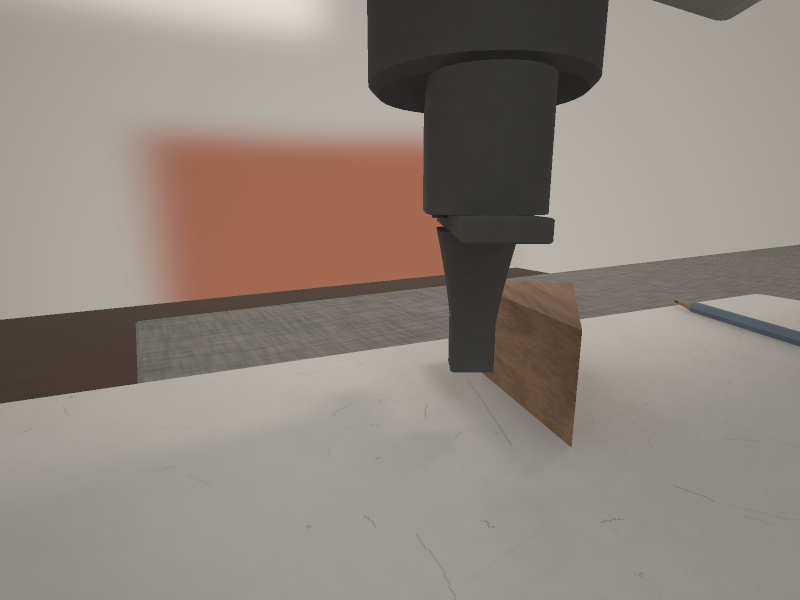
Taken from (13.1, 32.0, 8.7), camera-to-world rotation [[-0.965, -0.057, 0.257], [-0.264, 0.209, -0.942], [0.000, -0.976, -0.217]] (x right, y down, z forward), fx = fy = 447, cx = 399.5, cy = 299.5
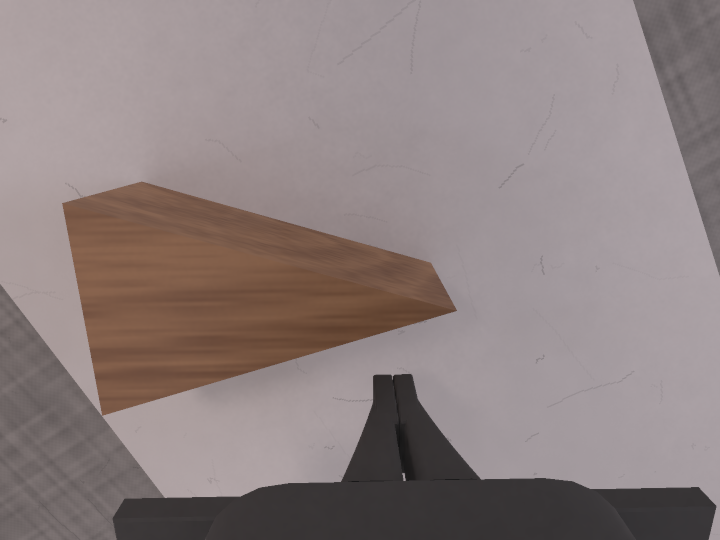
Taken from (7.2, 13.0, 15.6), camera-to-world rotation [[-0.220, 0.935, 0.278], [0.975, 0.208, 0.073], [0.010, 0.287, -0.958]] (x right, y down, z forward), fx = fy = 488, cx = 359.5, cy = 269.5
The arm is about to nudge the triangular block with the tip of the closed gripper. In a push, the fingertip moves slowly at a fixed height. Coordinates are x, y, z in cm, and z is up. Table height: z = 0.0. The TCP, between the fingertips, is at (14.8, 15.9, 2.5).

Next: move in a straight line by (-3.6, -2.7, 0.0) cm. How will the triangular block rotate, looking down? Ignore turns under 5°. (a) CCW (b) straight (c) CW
a
